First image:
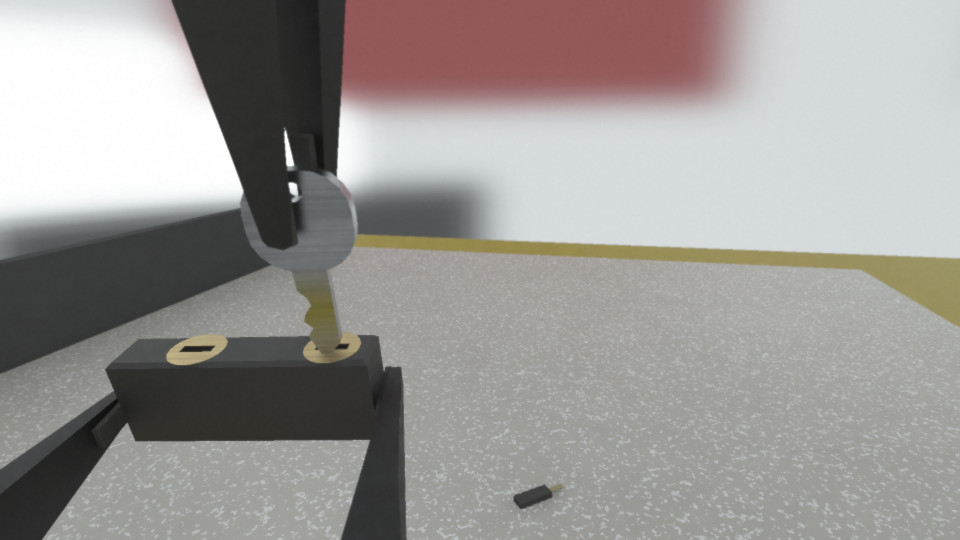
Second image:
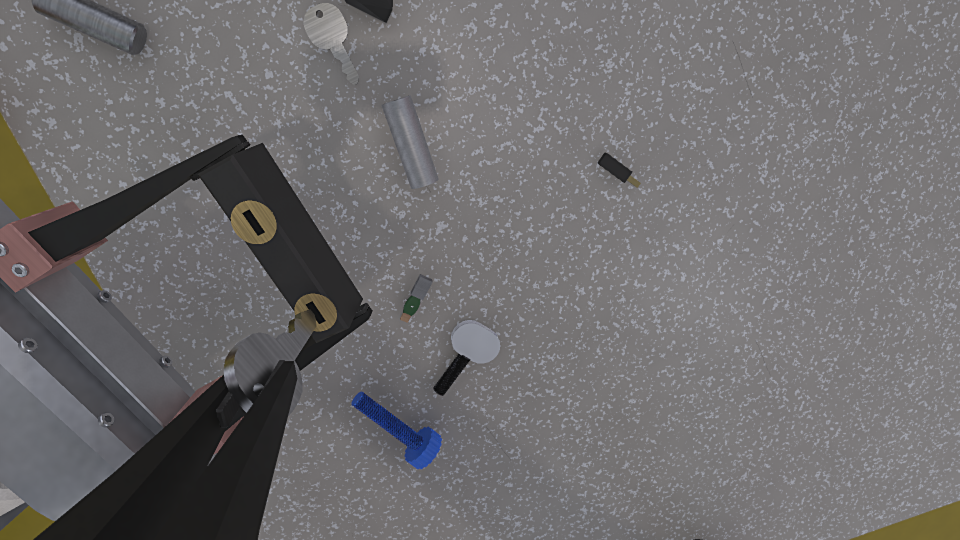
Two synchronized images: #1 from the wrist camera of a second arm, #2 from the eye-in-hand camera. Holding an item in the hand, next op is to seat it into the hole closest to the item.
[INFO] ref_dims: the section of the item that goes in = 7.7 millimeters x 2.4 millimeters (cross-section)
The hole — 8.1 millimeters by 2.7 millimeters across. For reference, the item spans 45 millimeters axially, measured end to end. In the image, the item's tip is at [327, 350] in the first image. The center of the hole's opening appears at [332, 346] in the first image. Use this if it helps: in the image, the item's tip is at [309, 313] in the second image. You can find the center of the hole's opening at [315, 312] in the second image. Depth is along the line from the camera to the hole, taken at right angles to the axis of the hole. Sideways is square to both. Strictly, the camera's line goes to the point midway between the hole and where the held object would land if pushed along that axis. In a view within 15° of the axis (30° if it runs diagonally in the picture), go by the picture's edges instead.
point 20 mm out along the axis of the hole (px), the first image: [318, 272]
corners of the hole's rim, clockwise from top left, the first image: [317, 344], [350, 343], [347, 349], [314, 350]
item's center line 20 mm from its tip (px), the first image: [312, 277]
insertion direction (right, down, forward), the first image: [0.04, 0.90, 0.43]
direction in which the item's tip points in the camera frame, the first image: [0.02, 0.87, 0.49]
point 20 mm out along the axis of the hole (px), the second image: [295, 344]
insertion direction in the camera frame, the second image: [0.01, -0.38, 0.92]
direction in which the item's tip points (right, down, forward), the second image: [0.05, -0.43, 0.90]
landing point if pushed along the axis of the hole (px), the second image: [309, 313]
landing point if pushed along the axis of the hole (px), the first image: [327, 350]
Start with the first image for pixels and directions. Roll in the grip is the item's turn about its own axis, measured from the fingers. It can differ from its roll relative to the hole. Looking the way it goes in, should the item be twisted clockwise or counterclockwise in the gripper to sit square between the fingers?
It should be twisted clockwise in the gripper.
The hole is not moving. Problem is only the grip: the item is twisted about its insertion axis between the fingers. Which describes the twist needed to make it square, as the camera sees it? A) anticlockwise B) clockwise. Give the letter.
B
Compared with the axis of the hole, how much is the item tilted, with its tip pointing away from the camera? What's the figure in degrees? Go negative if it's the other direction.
4
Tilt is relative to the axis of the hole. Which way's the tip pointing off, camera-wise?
Away from the camera.
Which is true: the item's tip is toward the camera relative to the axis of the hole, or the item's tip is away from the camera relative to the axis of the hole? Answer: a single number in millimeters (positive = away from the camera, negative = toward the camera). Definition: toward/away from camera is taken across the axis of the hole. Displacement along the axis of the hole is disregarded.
-1.4
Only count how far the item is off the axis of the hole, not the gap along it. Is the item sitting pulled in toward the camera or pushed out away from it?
Pulled in toward the camera, 1.4 mm.
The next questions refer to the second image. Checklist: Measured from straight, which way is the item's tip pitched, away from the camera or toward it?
The tip is pitched 4° toward the camera.
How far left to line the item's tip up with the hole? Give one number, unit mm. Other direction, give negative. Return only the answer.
-1.4
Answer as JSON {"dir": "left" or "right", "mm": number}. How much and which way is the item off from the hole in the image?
{"dir": "left", "mm": 1.4}
